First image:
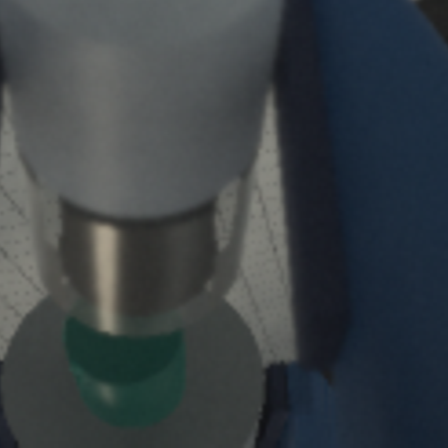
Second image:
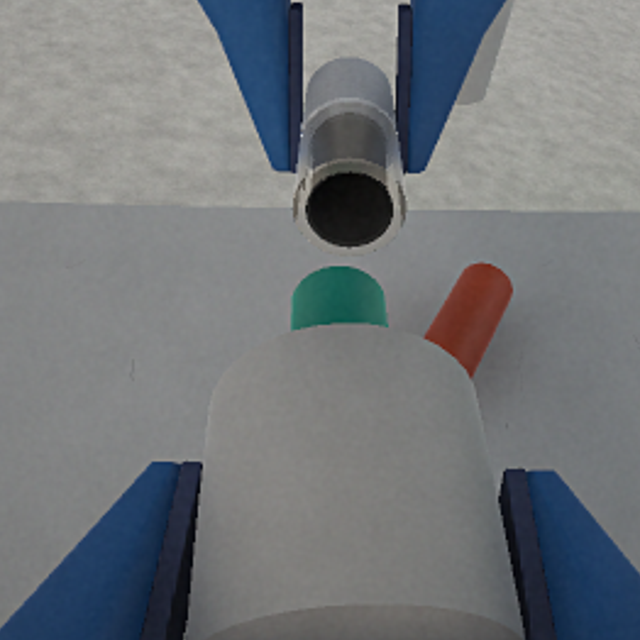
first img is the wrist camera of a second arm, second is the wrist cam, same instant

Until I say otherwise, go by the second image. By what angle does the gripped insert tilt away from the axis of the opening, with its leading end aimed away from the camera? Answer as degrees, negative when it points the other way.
-4

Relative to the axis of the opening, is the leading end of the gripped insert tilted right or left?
Left
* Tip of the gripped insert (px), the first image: [122, 332]
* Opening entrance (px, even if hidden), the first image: [138, 247]
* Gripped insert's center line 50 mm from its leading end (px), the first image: [142, 432]
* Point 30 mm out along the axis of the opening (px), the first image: [138, 360]
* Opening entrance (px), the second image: [349, 210]
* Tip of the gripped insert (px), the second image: [338, 300]
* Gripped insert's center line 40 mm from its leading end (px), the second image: [351, 578]
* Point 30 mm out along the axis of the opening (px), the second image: [350, 338]
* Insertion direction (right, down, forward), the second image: [0.00, -0.47, 0.88]
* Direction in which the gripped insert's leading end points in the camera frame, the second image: [-0.04, -0.53, 0.85]
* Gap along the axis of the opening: 21.9 mm
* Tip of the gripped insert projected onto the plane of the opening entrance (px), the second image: [339, 212]
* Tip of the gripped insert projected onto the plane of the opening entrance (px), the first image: [120, 243]

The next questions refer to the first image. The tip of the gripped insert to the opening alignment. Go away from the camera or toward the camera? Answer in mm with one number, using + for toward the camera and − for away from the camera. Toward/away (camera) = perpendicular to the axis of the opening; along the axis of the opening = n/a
0.4

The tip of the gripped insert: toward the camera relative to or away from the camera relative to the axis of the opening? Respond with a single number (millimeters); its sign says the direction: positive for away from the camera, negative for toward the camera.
0.4
